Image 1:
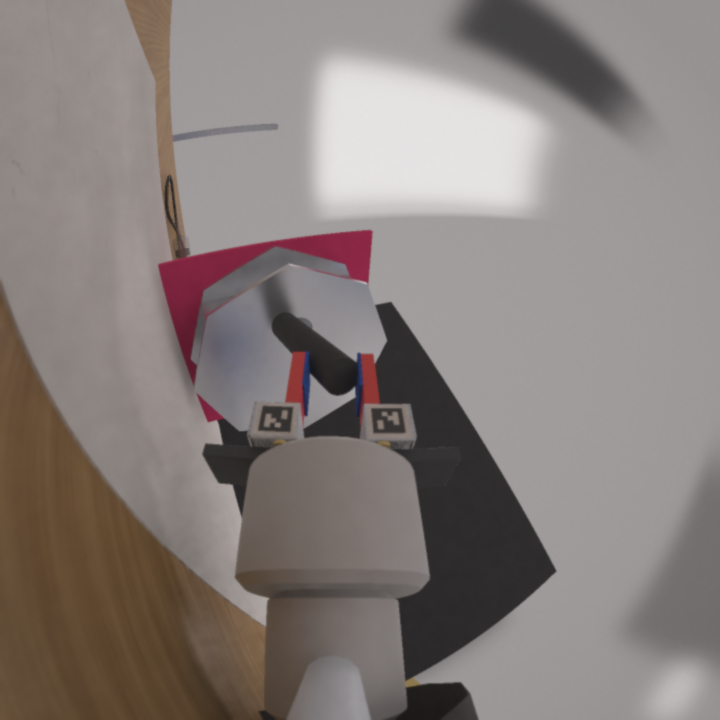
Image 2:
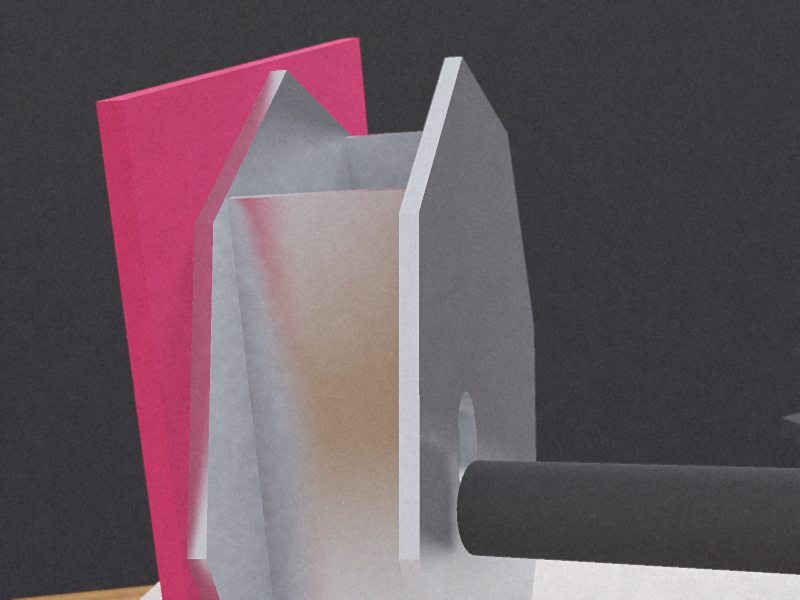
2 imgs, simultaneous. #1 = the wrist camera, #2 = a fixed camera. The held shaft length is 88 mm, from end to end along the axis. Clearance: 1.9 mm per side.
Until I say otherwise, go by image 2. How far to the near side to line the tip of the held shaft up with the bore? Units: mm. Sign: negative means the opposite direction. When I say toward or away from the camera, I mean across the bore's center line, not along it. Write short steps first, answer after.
Image 2: tip at [477, 507], bore at [467, 446]
Image 1: tip at [284, 325], bore at [297, 331]
Let g be the gap along the axis, d the offset away from image 2's camera, and s the offset downward in image 2
s ≈ 12.5 mm
In image 2 it looks 1.8 mm out along the axis: 0.98 g + 0.18 d = 1.8
In image 1 it looks -5.9 mm across the axis (right is positive): -0.67 d - 0.74 s = -5.9
Solving: g = 2.8 mm, d = -5.0 mm
=> -5.0
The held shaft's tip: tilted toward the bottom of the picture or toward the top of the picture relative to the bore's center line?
up
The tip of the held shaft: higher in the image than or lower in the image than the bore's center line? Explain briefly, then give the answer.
Tip at [477, 507], bore at [467, 446]
Gap along the axis ≈ 2.8 mm
Pushed straight in, it lands at [463, 507]
Its miss has a component of 60.8 px toward the bottom of the picture
Scale that way ≈ 4.87 px/mm
Offset = 60.8 / 4.87 = 12.5 mm
=> lower
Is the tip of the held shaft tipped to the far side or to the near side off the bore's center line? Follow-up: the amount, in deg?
far side, 15°
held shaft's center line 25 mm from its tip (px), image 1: [296, 336]
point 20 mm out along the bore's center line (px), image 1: [306, 346]
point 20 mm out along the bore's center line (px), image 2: [562, 445]
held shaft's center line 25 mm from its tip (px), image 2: [592, 512]
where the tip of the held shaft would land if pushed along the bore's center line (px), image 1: [283, 323]
